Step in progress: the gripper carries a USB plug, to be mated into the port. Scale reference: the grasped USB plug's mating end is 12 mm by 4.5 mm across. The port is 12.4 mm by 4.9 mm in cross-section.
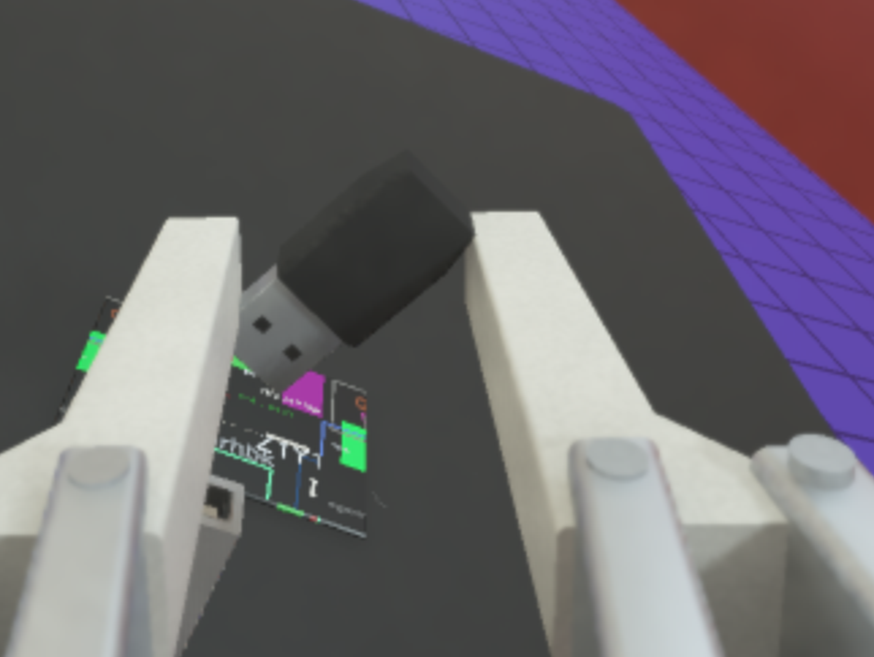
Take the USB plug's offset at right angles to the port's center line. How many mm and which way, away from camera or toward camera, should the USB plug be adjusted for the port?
9 mm toward the camera.

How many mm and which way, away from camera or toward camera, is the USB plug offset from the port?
9 mm away from the camera.

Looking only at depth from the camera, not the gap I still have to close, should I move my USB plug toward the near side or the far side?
Toward the near side.

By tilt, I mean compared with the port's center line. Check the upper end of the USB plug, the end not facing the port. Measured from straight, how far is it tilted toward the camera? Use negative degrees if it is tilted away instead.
-7°

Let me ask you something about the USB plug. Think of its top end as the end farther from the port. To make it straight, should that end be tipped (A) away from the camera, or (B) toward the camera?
B

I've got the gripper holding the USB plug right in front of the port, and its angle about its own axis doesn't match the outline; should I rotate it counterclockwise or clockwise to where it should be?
Rotate it 4° counterclockwise.

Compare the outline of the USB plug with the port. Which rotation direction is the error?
Clockwise

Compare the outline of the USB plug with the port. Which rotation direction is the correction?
Counterclockwise

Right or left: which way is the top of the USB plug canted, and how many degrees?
Right, 24 degrees

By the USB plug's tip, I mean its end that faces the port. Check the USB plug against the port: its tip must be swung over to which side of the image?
Right

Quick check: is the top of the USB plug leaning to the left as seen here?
No.
